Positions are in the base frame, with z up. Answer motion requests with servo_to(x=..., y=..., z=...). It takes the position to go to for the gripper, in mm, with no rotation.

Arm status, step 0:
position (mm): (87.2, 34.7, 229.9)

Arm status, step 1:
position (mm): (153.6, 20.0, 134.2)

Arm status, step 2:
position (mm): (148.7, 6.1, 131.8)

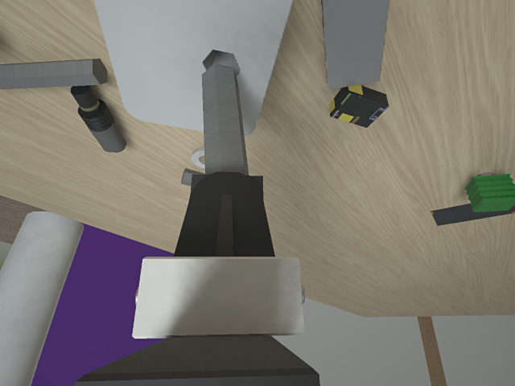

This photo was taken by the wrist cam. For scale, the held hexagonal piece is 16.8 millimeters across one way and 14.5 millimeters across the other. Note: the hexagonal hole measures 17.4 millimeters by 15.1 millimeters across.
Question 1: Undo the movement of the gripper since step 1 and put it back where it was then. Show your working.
Now at (148.7, 6.1, 131.8)
Move by (4.9, 13.9, 2.4)
x: 148.7 + 4.9 = 153.6
y: 6.1 + 13.9 = 20.0
z: 131.8 + 2.4 = 134.2
Answer: servo_to(x=153.6, y=20.0, z=134.2)
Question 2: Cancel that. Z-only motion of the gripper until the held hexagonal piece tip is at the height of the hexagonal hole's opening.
servo_to(x=148.7, y=6.1, z=127.1)
